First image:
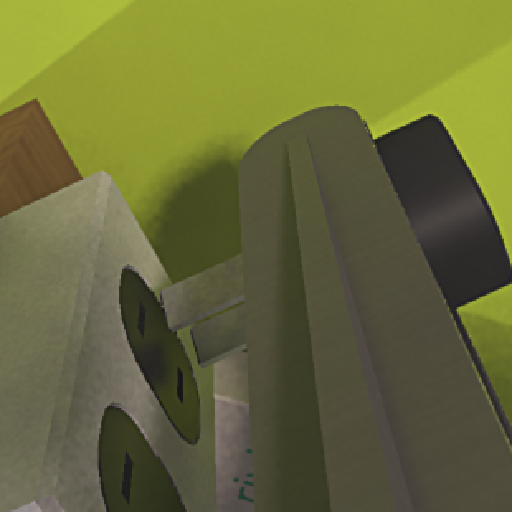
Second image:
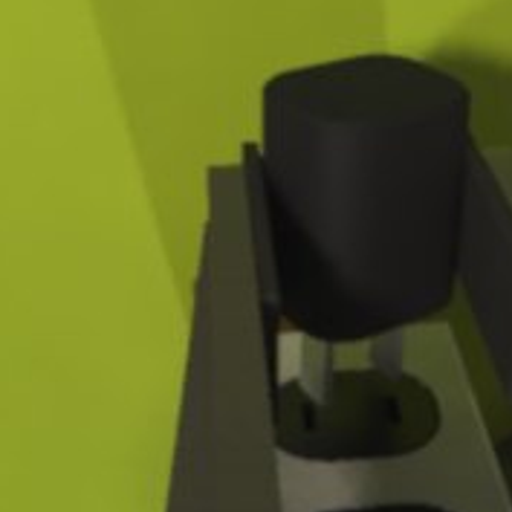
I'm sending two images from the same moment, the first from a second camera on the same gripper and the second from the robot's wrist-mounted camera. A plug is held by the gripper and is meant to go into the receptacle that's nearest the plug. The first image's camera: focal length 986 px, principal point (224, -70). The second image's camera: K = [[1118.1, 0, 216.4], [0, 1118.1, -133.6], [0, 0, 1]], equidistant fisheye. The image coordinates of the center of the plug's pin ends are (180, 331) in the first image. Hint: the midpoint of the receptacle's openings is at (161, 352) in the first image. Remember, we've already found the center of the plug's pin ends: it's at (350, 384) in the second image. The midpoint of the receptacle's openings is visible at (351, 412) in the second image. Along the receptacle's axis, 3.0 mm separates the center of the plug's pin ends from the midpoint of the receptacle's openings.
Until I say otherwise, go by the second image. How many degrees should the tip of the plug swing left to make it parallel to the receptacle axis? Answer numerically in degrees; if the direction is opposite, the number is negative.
-1

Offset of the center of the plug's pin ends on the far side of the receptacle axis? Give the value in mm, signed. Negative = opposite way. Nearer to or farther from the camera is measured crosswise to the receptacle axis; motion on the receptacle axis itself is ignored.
3.3

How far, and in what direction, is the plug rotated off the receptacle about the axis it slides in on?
27 degrees counterclockwise

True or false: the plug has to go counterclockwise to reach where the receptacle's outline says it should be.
False.

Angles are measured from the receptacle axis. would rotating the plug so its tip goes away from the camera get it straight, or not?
yes

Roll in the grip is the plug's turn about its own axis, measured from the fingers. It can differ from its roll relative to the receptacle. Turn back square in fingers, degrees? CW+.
+27°

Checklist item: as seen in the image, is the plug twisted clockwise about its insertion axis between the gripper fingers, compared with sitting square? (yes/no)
No
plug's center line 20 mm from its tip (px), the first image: (298, 276)
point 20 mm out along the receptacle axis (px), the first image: (281, 297)
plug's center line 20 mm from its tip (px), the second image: (357, 274)
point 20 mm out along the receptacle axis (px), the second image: (356, 308)
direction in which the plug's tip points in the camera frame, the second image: [0.00, 0.98, 0.18]
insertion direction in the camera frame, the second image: [0.02, 0.97, 0.23]
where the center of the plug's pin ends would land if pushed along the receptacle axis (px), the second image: (349, 399)
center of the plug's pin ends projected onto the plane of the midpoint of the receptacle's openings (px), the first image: (162, 339)
